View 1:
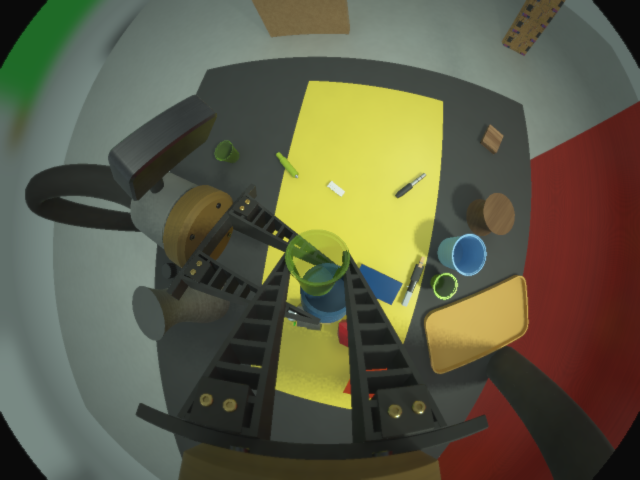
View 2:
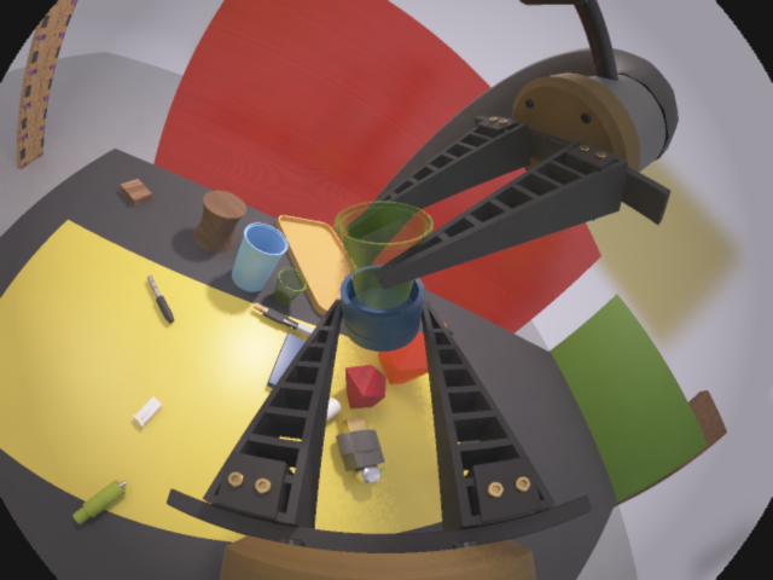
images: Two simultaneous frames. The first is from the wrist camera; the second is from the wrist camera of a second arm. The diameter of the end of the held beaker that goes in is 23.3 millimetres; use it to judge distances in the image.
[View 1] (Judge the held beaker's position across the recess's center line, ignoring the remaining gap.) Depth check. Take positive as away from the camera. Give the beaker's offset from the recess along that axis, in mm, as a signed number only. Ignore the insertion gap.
+2.2
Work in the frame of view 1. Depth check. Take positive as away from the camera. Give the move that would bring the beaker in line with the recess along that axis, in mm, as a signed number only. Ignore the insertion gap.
-2.2
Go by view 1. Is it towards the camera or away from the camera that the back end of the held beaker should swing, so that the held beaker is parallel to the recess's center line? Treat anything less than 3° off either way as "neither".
neither
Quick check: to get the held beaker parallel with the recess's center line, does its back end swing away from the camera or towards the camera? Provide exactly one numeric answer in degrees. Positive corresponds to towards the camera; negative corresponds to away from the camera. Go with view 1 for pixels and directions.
1
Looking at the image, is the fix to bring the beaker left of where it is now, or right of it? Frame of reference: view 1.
The fix is to bring it right.
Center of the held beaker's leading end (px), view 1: (316, 280)
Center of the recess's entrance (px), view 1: (328, 288)
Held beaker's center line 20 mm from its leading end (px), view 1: (317, 266)
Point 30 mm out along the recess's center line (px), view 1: (333, 270)
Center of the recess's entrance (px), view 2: (382, 287)
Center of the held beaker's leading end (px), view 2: (382, 290)
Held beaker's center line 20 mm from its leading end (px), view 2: (383, 251)
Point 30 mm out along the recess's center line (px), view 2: (383, 230)
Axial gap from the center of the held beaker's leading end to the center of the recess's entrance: 5.8 mm
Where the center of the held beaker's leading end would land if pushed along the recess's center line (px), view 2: (382, 300)
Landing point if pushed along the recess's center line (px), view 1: (316, 283)
